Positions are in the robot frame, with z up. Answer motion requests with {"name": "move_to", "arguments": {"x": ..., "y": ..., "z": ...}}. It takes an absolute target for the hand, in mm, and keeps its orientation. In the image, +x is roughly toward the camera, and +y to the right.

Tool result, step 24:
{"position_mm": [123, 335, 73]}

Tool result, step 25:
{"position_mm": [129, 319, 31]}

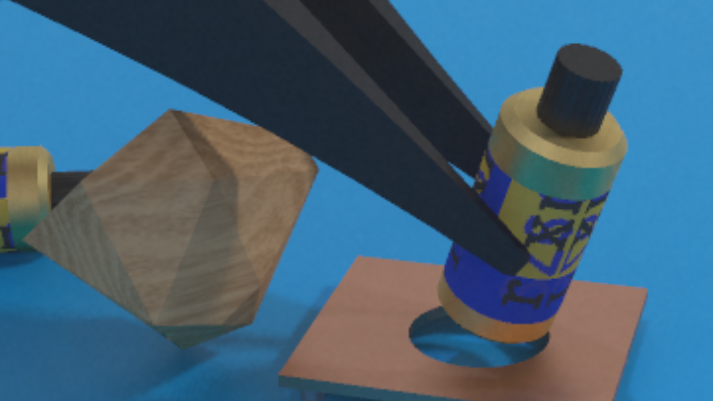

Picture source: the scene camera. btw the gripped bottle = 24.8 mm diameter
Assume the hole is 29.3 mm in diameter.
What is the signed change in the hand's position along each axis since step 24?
[6, -16, -42]

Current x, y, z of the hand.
[129, 319, 31]
